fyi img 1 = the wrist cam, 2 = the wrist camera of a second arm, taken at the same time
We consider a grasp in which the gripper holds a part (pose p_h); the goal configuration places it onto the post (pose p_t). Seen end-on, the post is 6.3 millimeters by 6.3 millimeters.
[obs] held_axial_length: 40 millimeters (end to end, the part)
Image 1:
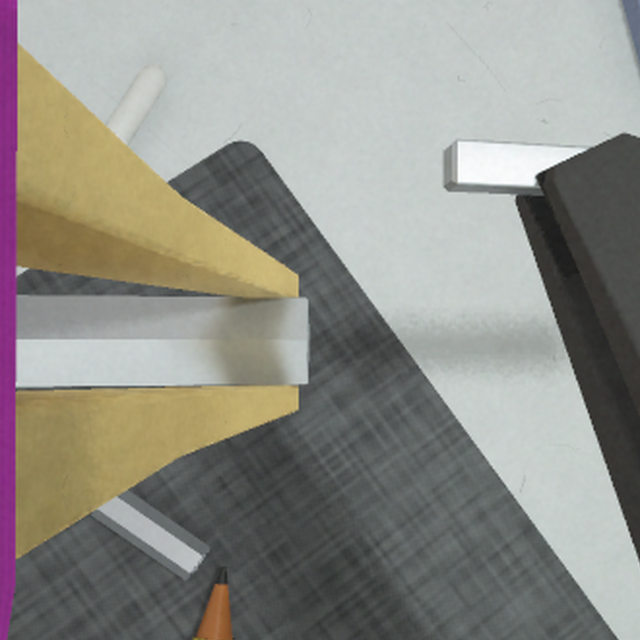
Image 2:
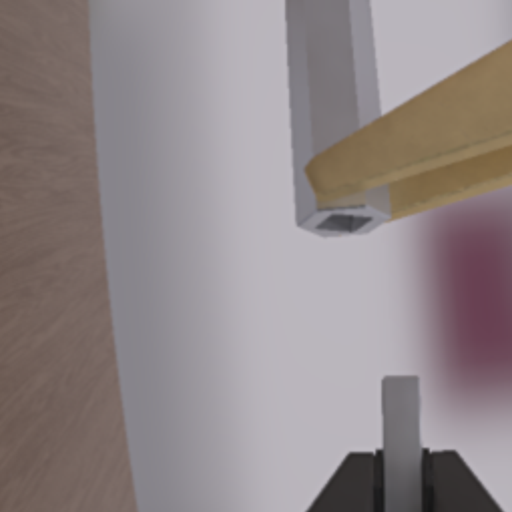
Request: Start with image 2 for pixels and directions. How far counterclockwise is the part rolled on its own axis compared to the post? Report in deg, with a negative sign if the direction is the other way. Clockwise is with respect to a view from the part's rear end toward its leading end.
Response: 31

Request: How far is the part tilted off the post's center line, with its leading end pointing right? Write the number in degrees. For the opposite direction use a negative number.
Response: 4

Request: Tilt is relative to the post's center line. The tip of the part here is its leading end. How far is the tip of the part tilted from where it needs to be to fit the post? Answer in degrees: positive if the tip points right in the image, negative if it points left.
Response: +4°

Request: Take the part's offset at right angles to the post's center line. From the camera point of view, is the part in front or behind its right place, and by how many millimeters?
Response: In front, 24 mm

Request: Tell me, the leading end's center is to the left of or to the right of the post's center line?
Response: left

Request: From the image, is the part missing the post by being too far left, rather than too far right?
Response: Yes
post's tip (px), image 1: (447, 165)
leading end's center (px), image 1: (307, 342)
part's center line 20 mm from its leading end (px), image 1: (159, 342)
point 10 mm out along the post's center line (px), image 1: (376, 161)
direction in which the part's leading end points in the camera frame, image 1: [0.98, 0.00, 0.21]
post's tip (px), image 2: (401, 377)
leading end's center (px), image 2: (343, 223)
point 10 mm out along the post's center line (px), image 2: (399, 318)
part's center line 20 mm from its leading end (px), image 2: (334, 100)
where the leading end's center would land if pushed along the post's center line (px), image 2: (343, 350)
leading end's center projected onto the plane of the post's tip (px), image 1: (435, 342)

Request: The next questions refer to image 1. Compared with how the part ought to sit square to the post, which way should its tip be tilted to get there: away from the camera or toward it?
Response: Away from the camera

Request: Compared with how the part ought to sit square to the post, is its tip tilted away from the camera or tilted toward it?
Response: Toward it
